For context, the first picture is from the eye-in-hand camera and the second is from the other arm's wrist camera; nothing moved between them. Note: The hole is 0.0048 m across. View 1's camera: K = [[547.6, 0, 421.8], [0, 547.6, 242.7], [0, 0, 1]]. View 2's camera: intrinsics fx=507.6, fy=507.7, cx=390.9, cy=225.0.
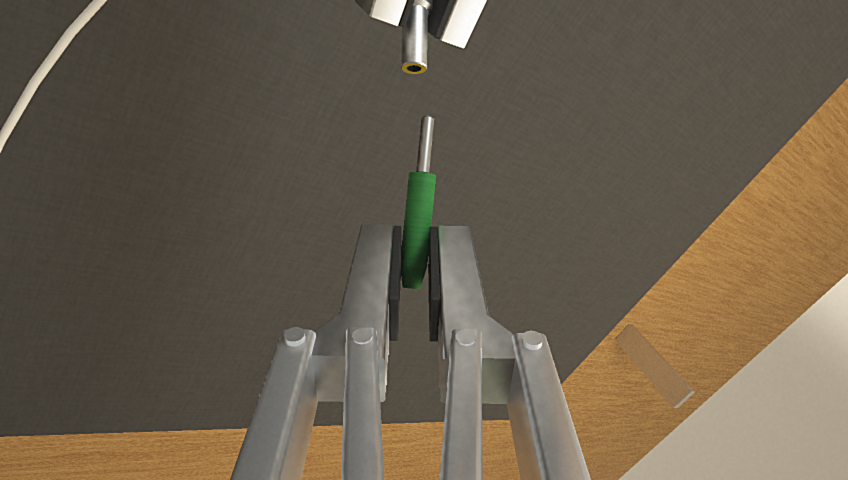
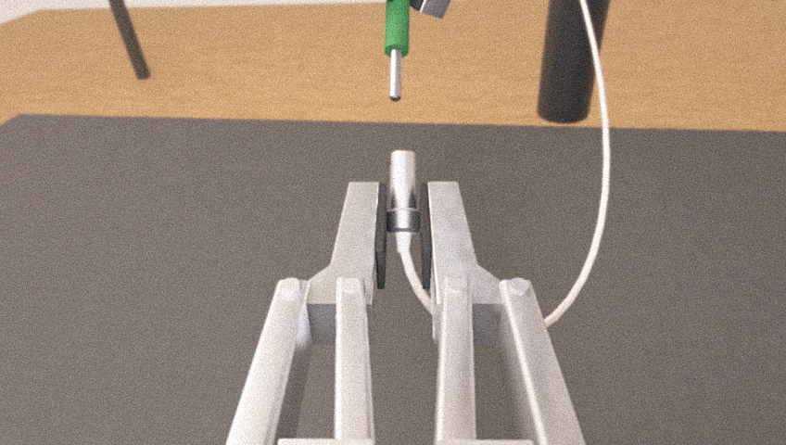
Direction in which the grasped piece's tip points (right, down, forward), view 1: [0.10, -0.99, 0.05]
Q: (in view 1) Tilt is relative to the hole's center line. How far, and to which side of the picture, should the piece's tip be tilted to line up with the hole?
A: 5° to the left
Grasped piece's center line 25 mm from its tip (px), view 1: (420, 197)
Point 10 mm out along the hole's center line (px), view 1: (413, 98)
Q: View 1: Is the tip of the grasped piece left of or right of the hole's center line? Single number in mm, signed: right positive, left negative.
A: +5
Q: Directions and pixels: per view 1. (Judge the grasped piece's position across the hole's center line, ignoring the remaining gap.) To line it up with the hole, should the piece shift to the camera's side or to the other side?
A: the other side
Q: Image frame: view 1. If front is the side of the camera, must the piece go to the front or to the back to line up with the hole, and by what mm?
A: To the back, 3 mm.
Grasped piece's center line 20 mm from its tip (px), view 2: (396, 46)
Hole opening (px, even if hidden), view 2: (403, 153)
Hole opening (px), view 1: (414, 68)
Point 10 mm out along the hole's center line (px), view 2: (403, 124)
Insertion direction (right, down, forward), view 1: [0.02, -0.99, 0.13]
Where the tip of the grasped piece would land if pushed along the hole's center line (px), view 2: (395, 149)
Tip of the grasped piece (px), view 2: (395, 99)
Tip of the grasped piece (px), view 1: (428, 116)
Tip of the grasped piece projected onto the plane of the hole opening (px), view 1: (428, 65)
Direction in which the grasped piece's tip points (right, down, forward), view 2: [-0.03, 0.97, -0.26]
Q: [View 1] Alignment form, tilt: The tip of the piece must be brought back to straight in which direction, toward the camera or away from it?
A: The tip must be brought back 5° away from the camera.
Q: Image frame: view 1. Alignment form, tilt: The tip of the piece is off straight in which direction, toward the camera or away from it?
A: The tip is off straight by 5° toward the camera.
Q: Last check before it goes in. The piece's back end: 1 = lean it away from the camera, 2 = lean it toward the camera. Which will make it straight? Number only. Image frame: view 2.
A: 2
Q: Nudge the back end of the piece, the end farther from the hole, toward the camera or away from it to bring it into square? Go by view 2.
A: Toward the camera
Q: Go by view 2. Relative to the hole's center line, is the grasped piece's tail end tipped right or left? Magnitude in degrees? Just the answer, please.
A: 1° right
